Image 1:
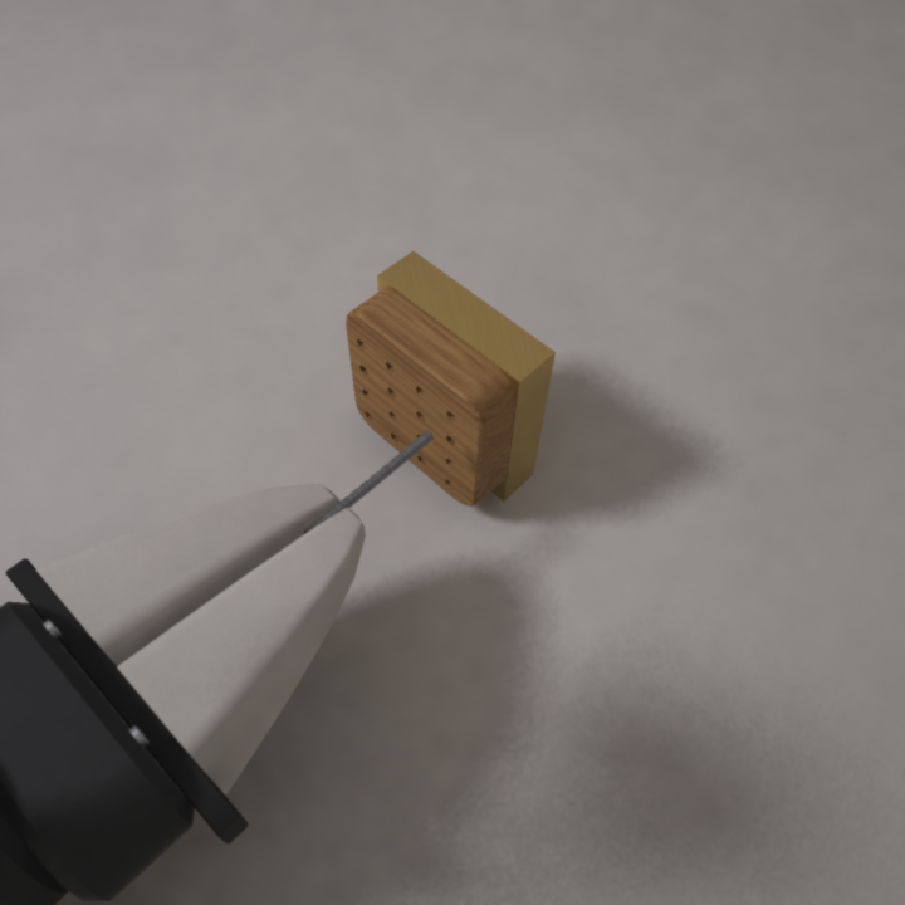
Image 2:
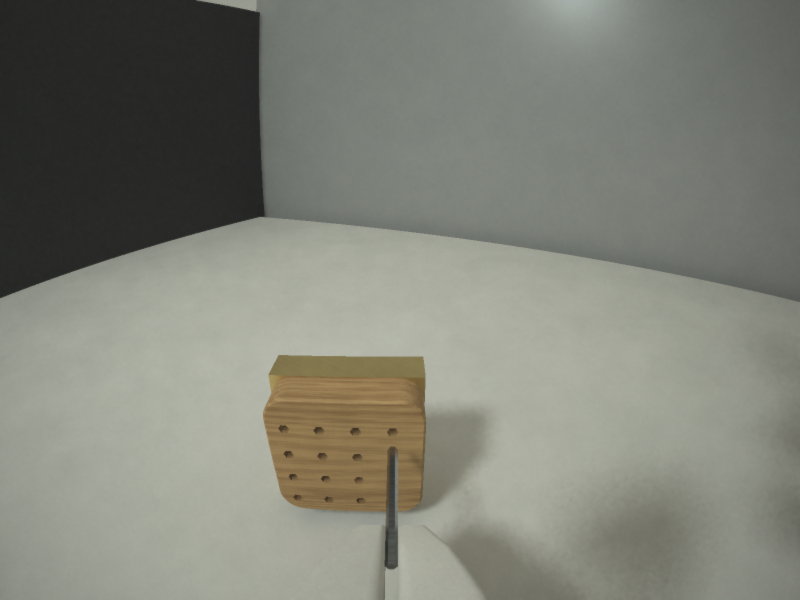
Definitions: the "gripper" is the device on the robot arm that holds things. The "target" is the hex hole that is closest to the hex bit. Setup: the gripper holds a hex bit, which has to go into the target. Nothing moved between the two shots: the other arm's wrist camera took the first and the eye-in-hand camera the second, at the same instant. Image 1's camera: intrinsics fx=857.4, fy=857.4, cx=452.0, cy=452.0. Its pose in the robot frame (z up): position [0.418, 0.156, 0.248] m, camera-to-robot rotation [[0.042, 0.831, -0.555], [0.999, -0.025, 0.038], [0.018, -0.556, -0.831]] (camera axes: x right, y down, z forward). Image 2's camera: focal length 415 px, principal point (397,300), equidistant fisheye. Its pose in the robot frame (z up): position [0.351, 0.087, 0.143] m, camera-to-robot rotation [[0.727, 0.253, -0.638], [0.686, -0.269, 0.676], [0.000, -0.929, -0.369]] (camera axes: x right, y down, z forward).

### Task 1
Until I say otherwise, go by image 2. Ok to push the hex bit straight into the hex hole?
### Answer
Yes. It's lined up and straight, so slide it straight in.
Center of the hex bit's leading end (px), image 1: (430,434)
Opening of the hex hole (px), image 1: (451,416)
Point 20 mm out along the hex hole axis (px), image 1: (400,458)
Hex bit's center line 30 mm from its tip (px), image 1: (350,500)
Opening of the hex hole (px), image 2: (392,432)
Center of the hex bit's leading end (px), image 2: (392,449)
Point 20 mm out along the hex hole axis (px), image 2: (392,473)
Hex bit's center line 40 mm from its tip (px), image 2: (391,551)
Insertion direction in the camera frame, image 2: [0.00, -0.37, 0.93]
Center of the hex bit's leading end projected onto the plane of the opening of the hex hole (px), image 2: (392,432)
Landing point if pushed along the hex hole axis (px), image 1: (451,417)
